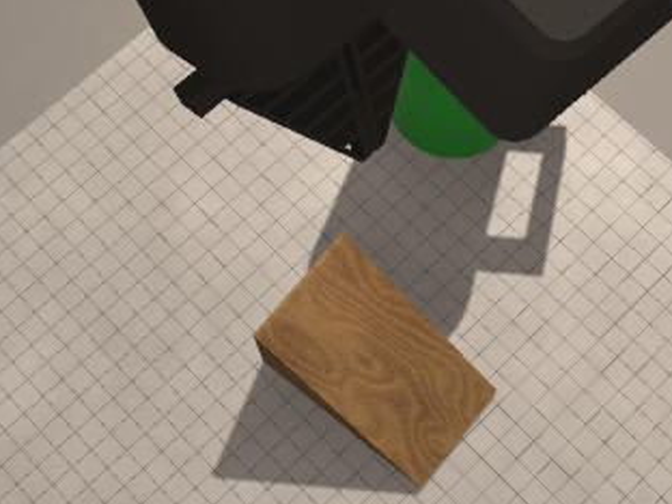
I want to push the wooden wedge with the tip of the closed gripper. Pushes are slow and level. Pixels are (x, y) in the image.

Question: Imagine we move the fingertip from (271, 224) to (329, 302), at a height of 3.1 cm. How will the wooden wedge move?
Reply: It slides along with almost no turn.
